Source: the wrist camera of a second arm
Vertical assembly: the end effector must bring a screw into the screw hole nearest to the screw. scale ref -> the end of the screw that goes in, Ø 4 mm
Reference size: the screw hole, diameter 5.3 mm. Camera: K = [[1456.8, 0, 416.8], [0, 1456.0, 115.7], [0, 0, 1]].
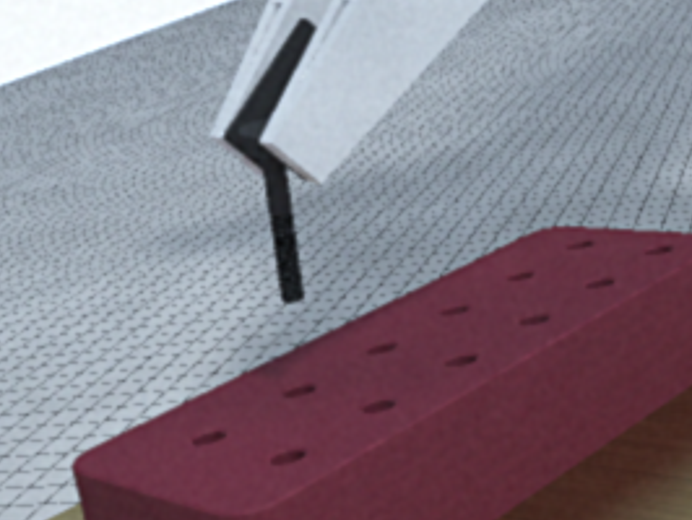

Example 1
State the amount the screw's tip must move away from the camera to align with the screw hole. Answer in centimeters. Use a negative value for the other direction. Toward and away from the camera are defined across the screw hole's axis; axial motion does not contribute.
-0.11
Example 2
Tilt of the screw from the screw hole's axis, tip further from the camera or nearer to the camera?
further
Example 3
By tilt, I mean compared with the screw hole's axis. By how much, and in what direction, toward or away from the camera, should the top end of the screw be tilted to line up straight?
9° away from the camera
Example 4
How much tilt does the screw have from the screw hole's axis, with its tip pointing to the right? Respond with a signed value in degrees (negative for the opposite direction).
-4
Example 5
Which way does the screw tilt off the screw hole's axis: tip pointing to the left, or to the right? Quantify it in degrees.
4° left
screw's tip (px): (292, 298)
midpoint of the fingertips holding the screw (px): (264, 159)
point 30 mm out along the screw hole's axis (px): (261, 213)
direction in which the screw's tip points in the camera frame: [0.10, 0.94, 0.31]
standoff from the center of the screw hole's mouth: 1.49 cm
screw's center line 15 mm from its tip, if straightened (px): (274, 209)
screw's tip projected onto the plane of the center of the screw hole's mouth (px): (311, 384)
